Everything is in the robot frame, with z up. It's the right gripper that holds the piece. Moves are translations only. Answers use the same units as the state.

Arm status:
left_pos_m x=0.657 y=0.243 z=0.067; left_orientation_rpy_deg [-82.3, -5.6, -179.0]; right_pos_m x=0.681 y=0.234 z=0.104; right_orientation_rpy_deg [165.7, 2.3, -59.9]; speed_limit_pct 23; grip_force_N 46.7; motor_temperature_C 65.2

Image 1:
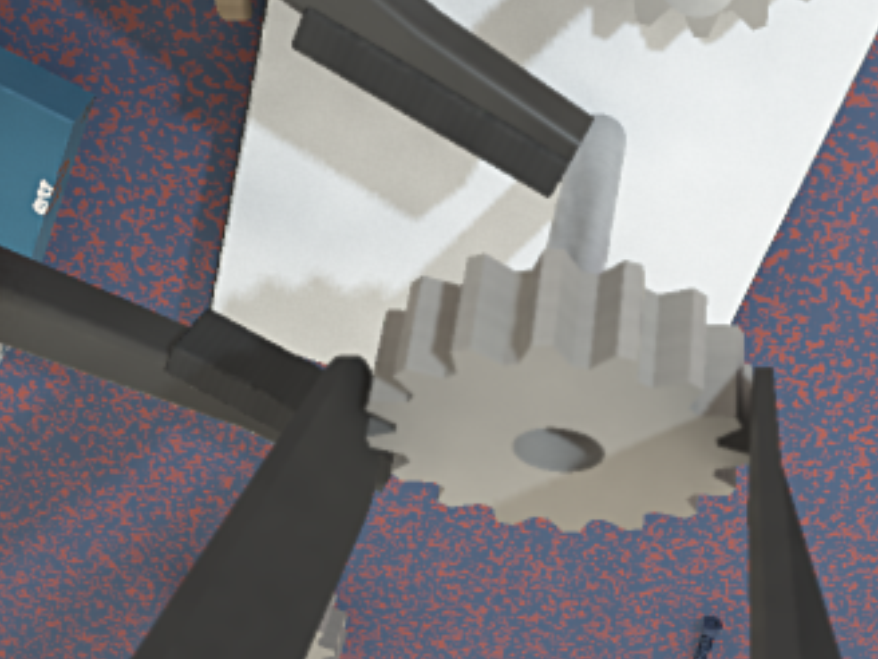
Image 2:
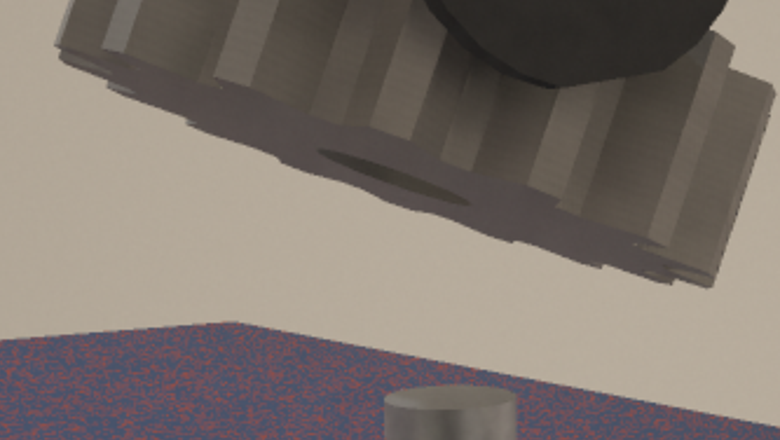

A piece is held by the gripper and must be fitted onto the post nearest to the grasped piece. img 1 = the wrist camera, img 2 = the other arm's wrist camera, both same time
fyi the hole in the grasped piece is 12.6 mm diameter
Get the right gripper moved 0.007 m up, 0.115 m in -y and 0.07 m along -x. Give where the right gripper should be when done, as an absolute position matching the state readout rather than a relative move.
x=0.611 y=0.119 z=0.111
